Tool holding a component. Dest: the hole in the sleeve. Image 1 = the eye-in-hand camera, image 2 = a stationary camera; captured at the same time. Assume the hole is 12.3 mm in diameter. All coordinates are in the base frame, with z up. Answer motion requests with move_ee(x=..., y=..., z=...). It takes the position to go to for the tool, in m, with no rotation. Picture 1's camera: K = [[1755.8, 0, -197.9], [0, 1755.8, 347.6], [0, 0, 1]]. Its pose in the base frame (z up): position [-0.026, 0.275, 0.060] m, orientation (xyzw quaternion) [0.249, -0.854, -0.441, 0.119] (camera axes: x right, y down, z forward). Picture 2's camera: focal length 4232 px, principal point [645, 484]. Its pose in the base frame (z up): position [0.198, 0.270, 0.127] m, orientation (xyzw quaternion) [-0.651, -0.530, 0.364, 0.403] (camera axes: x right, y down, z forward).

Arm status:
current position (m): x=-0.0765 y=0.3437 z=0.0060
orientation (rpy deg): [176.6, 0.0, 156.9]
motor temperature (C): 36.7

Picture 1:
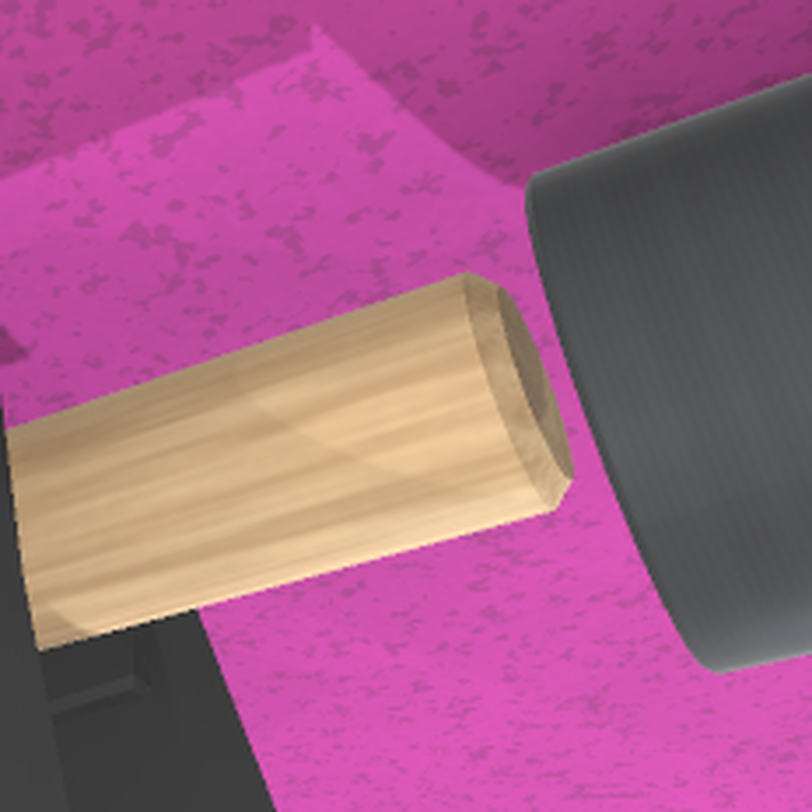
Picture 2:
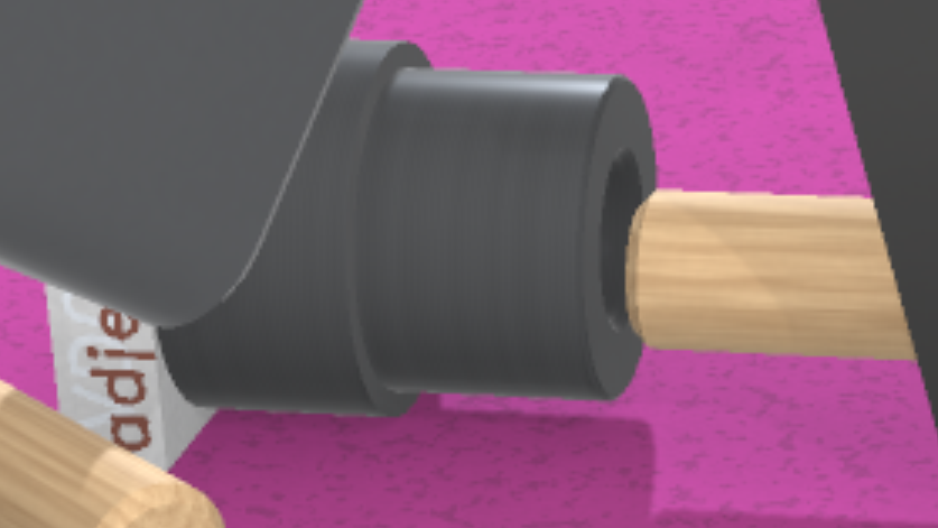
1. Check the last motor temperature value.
36.7 C
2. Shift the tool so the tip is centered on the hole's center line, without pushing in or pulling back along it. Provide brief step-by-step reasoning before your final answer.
Now at x=-0.0765 y=0.3437 z=0.0060
Move by x=-0.0039 y=0.0017 z=0.0006
x: -0.0765 - 0.0039 = -0.0804
y: 0.3437 + 0.0017 = 0.3454
z: 0.0060 + 0.0006 = 0.0066
Final answer: move_ee(x=-0.0804, y=0.3454, z=0.0066)
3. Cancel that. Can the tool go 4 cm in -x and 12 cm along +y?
move_ee(x=-0.1165, y=0.4637, z=0.0060)
